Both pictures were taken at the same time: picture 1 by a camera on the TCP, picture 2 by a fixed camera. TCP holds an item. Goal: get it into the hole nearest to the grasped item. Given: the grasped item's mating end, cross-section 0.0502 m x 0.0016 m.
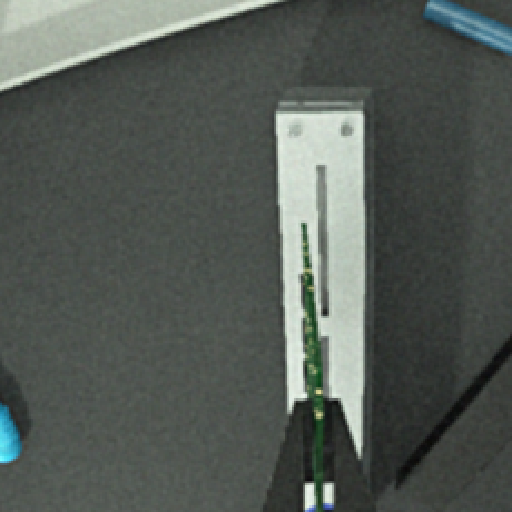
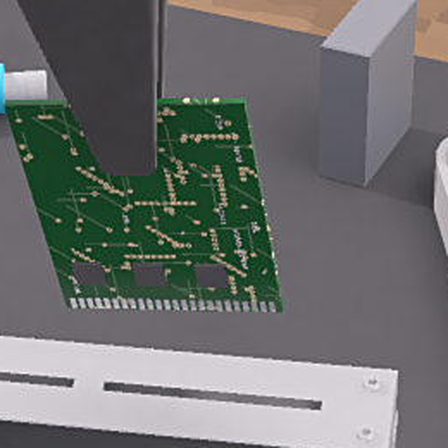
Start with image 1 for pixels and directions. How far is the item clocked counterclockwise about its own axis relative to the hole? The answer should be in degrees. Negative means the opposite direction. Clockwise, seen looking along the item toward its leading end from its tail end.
0
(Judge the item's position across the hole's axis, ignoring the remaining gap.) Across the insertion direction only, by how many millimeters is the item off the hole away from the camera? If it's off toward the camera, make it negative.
+8.8 mm
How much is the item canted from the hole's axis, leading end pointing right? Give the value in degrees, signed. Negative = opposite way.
-6
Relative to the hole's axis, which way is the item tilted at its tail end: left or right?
right
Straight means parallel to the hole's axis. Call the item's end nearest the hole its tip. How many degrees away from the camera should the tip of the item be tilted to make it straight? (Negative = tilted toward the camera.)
5°
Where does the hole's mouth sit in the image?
[323, 243]
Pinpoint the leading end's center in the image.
[306, 300]
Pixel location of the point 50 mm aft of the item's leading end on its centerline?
[315, 409]
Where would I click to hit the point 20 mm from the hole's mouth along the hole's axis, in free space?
[321, 268]
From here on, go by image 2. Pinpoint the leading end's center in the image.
[173, 307]
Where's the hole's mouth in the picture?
[211, 395]
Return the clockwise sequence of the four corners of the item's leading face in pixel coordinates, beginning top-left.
[70, 302], [281, 307], [280, 312], [69, 308]
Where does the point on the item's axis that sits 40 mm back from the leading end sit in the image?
[145, 191]
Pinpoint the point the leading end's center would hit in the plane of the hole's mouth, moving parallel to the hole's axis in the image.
[178, 378]
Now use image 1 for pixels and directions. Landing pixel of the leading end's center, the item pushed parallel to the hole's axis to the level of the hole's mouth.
[310, 268]
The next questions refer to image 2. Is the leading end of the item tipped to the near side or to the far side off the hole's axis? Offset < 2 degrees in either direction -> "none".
far side
